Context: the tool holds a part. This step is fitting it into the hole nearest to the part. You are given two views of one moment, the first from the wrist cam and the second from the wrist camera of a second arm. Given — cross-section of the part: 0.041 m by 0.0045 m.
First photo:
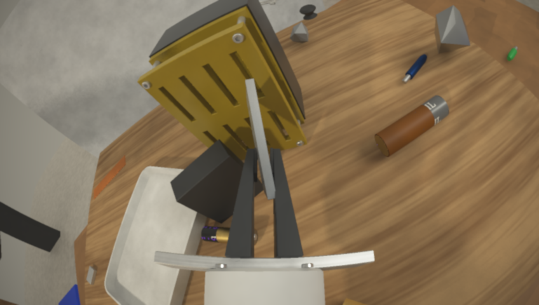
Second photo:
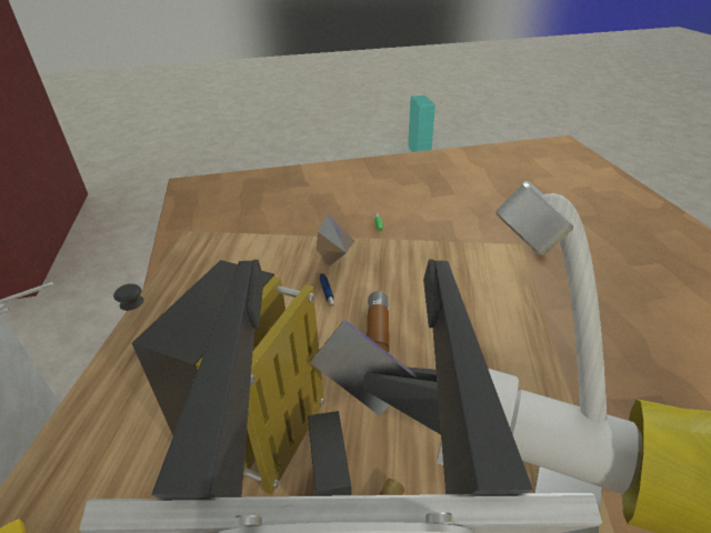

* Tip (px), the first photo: (249, 91)
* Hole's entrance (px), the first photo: (248, 76)
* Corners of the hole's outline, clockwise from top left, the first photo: (229, 54), (236, 51), (264, 96), (258, 98)
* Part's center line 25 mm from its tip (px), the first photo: (257, 131)
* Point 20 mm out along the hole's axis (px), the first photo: (246, 98)
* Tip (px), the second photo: (326, 341)
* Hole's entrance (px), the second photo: (308, 335)
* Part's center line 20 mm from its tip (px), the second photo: (349, 358)
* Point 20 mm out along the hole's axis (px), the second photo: (334, 343)
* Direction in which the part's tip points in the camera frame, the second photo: [-0.79, -0.61, -0.02]
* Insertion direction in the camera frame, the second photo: [-0.92, -0.22, 0.32]
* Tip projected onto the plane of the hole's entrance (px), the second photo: (309, 335)
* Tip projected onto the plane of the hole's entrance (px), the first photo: (250, 77)
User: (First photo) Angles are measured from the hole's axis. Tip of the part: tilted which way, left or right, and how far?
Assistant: 14° to the left
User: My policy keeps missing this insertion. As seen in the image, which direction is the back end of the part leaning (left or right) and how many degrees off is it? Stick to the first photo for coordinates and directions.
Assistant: Right, 14 degrees
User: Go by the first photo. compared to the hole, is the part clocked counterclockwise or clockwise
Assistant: clockwise
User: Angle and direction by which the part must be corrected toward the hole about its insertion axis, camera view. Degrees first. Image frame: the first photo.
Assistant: 24° counterclockwise
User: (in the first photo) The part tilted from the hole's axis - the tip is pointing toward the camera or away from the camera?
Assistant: Toward
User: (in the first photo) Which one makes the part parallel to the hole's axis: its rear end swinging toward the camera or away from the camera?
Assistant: Toward
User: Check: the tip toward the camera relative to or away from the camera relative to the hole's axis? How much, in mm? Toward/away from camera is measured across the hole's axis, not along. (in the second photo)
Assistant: Away, 1 mm
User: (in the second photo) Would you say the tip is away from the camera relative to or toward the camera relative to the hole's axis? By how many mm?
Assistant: Away, 1 mm
